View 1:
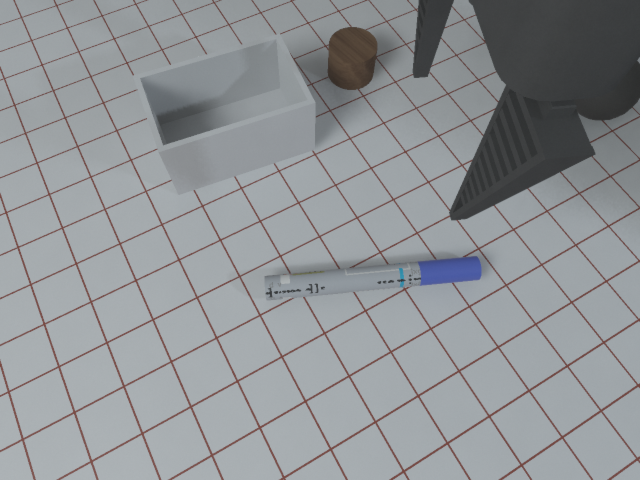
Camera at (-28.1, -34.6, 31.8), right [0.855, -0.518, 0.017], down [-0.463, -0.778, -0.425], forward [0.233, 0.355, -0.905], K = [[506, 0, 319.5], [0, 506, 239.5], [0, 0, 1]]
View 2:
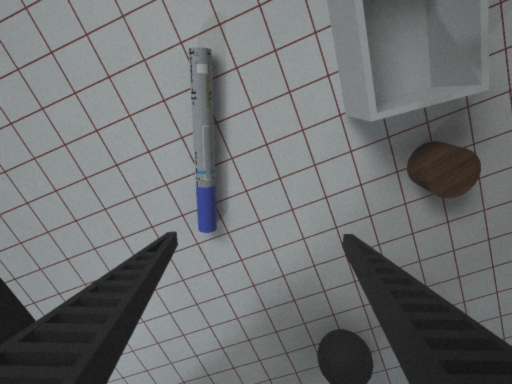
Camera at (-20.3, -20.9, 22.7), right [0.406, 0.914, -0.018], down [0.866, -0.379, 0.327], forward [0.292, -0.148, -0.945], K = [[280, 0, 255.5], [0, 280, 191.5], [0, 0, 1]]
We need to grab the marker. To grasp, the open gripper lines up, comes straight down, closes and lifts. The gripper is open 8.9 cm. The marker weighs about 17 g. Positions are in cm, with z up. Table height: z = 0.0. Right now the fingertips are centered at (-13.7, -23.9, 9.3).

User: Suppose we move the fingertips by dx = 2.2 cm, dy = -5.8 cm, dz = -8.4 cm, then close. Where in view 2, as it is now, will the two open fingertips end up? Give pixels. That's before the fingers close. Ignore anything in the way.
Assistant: (159, 235) and (260, 236)

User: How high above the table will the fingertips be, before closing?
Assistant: 0.8 cm

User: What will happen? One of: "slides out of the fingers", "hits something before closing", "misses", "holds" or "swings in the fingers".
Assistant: misses

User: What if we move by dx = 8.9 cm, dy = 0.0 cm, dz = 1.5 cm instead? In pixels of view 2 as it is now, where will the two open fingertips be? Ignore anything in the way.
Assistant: (244, 376) and (398, 379)

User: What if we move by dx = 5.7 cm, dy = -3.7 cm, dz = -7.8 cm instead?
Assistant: (197, 263) and (297, 264)
